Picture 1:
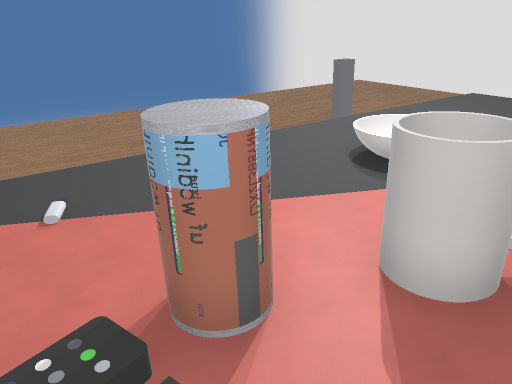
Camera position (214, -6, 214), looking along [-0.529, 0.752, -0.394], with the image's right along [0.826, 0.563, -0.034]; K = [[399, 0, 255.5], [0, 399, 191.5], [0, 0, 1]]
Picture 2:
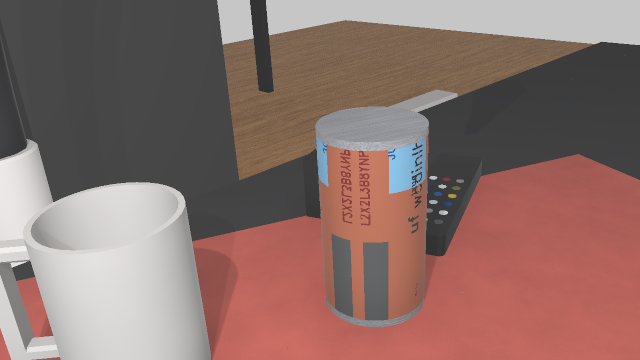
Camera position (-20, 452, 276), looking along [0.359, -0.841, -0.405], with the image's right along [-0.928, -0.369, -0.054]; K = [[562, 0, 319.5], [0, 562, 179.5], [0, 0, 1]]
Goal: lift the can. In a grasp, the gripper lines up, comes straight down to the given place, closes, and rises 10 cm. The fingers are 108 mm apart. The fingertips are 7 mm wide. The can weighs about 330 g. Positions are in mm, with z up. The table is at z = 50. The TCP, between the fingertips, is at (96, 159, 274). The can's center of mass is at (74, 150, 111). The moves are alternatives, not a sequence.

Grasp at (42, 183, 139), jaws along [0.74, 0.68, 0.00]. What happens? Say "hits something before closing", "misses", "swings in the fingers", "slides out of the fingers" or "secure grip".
misses

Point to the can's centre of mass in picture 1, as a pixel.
(214, 214)

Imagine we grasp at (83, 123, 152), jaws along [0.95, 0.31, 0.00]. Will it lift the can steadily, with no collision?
No

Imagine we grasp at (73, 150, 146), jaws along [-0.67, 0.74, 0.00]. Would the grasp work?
Yes

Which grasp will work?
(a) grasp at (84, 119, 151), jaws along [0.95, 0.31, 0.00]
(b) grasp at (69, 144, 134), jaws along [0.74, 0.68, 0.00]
(b)

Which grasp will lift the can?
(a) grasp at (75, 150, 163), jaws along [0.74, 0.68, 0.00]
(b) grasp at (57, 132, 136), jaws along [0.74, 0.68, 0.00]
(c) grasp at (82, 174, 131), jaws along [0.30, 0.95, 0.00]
(a)

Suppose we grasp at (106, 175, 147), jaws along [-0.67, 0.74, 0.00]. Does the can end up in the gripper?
No

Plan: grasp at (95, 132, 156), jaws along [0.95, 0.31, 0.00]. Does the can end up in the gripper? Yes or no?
No

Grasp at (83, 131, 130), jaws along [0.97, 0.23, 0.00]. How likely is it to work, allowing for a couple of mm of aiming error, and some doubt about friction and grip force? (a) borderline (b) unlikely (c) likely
a
